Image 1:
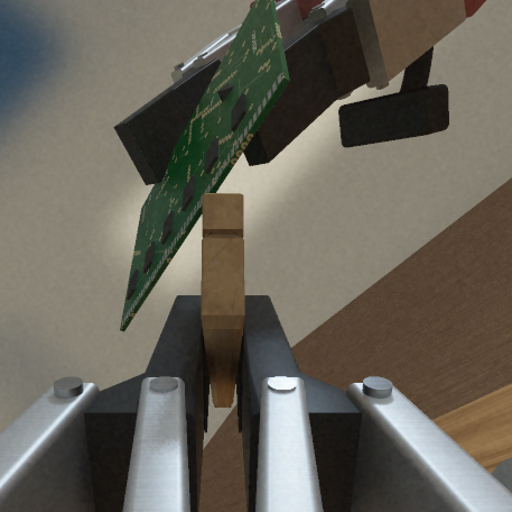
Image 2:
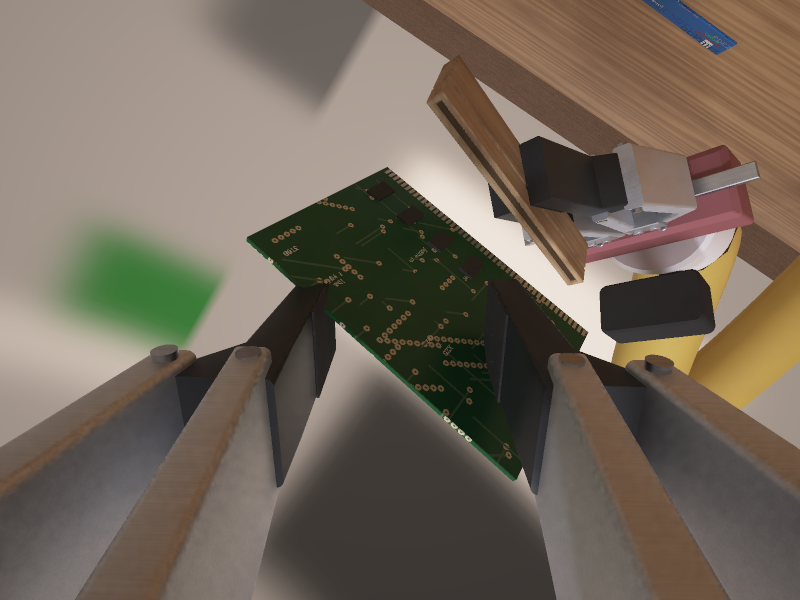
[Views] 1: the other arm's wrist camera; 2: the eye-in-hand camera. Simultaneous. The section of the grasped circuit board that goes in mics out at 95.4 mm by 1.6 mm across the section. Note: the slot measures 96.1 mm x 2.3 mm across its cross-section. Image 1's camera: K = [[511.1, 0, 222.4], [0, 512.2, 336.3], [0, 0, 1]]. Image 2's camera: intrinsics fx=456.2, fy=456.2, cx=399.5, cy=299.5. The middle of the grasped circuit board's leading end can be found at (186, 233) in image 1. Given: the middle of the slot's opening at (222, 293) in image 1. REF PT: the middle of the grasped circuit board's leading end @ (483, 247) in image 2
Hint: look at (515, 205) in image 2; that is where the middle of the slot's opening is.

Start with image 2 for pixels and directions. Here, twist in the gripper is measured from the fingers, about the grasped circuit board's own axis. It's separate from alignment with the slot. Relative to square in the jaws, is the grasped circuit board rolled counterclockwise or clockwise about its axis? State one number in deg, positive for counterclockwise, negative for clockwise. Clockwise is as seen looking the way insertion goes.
-26.9
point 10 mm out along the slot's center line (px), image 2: (510, 224)

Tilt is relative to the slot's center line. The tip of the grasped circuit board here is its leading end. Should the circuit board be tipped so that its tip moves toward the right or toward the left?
Its tip should move toward the left.

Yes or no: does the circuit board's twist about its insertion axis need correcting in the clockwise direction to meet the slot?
Yes

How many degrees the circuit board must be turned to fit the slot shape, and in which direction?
30.2° clockwise
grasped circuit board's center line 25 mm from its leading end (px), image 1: (190, 182)

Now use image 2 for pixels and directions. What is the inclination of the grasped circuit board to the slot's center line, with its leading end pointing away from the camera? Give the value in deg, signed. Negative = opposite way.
19.4

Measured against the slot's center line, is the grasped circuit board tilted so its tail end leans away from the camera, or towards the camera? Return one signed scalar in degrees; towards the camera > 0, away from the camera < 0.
19.4
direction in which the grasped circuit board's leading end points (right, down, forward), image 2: [0.54, -0.48, 0.69]
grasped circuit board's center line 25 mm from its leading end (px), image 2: (451, 278)
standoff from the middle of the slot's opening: 17.7 mm
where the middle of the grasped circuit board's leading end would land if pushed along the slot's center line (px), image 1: (185, 293)
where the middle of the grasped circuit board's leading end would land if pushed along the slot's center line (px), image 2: (492, 213)

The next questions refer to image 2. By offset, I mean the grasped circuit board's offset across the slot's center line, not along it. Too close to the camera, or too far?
Too far.

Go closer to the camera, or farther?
Closer.
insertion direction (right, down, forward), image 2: [0.30, -0.80, 0.52]

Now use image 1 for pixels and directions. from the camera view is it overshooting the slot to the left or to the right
to the left

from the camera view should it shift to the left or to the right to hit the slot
to the right
